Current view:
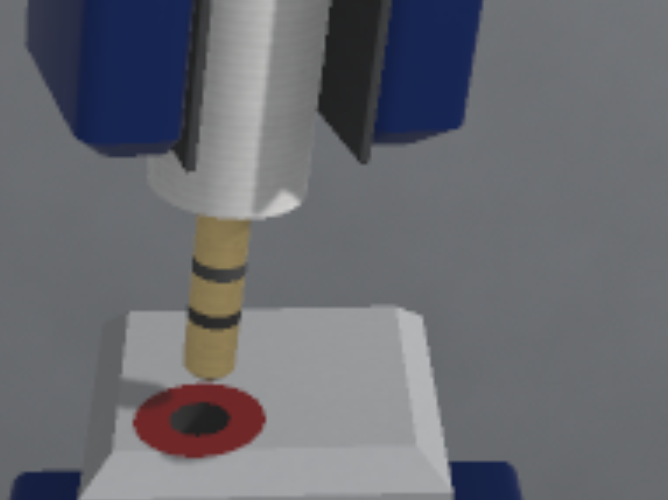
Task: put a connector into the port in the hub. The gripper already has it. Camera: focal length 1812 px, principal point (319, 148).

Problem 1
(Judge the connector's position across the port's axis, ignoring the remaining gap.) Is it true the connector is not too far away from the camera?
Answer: No

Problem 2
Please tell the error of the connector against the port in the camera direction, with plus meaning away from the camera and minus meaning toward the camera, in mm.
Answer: +1.7 mm

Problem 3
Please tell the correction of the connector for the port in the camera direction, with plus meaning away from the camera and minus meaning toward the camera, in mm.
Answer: -1.7 mm

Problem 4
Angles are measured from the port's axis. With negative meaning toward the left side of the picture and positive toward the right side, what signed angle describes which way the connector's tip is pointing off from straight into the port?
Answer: -7°

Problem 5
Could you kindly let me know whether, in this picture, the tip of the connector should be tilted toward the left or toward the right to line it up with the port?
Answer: The tip should be tilted toward the right.

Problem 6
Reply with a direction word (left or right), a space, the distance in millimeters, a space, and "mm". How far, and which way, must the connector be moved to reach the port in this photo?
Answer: left 0.7 mm

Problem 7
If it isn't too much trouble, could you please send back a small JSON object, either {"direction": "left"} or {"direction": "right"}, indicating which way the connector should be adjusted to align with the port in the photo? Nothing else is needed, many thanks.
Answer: {"direction": "left"}
